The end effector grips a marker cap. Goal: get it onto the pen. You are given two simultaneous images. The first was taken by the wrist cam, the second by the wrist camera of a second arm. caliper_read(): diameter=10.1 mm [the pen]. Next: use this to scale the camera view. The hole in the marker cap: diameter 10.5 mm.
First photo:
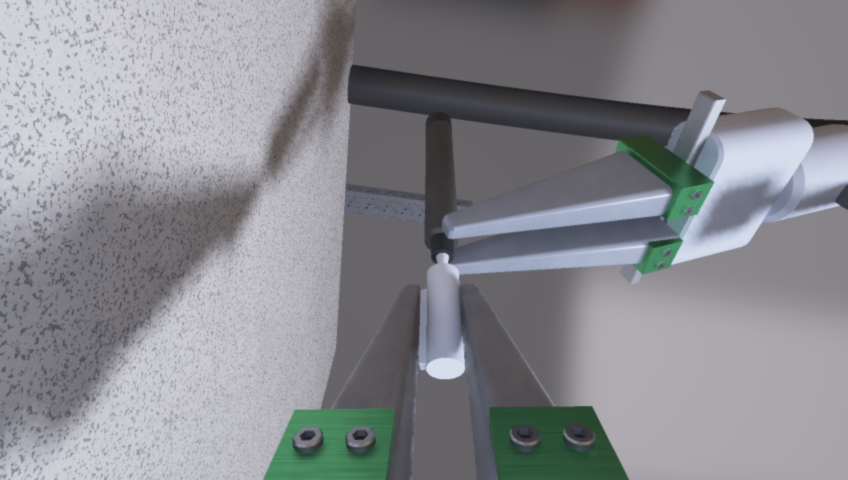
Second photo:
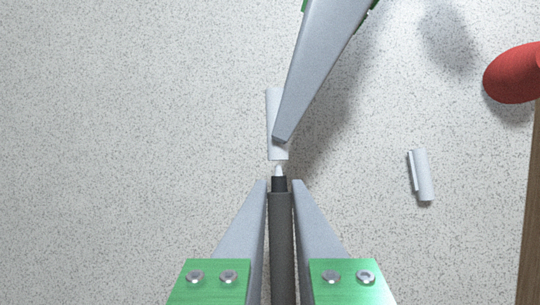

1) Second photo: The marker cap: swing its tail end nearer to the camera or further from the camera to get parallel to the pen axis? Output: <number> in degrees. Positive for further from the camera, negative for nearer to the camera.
0
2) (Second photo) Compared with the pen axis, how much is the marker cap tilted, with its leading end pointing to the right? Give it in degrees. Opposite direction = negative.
0
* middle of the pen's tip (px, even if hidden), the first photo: [442, 268]
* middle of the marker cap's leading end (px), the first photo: [442, 273]
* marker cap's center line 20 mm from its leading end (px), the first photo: [443, 314]
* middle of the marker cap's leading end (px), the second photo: [278, 160]
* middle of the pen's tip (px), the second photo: [278, 165]
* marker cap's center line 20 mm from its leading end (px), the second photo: [276, 126]
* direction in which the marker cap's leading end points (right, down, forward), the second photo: [0.04, 1.00, -0.04]
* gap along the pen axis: 2.8 mm
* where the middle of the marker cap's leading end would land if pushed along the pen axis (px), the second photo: [278, 165]
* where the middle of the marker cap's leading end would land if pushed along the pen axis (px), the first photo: [442, 268]
